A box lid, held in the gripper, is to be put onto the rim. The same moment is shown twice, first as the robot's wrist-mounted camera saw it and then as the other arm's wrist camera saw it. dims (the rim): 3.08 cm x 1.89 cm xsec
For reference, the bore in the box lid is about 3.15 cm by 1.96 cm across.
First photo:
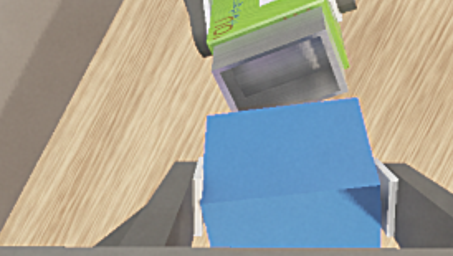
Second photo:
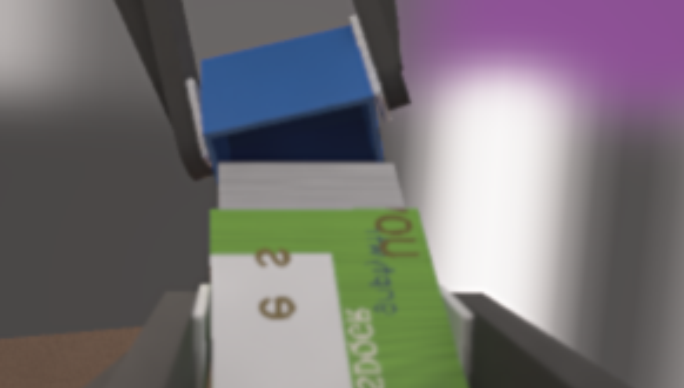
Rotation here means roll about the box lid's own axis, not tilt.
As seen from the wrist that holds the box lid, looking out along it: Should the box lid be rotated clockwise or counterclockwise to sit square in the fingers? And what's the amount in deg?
clockwise, 9°
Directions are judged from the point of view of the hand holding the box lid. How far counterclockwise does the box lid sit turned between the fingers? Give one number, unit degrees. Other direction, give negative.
9
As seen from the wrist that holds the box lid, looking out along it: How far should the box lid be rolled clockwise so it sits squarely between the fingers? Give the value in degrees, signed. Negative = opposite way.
9
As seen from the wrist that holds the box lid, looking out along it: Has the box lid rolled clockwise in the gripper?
no
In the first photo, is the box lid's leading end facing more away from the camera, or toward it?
away
